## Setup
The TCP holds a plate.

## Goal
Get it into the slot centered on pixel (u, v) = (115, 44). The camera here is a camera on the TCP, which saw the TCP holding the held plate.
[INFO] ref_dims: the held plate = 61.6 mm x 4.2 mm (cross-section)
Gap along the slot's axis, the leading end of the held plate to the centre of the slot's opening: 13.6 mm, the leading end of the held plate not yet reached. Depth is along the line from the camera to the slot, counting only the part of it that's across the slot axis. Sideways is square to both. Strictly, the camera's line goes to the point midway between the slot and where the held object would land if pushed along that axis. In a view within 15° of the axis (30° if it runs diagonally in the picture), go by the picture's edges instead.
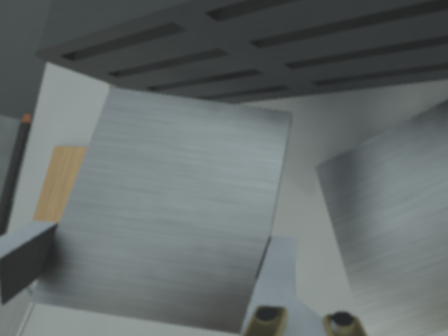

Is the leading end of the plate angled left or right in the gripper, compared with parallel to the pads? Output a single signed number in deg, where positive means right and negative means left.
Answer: 4
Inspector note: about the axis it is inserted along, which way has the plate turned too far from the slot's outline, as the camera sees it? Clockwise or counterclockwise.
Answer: clockwise
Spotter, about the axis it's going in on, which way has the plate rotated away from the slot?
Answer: Clockwise
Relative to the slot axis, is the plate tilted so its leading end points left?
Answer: no
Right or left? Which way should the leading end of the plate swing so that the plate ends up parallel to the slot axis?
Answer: left
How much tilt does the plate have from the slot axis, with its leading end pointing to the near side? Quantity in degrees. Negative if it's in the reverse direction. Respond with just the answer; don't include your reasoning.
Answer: -4
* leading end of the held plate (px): [202, 101]
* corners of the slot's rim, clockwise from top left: [58, 56], [173, 21], [187, 30], [73, 61]
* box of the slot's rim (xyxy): [58, 21, 187, 61]
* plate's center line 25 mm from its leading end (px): [182, 173]
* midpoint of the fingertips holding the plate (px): [164, 248]
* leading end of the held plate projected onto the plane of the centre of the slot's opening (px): [208, 64]
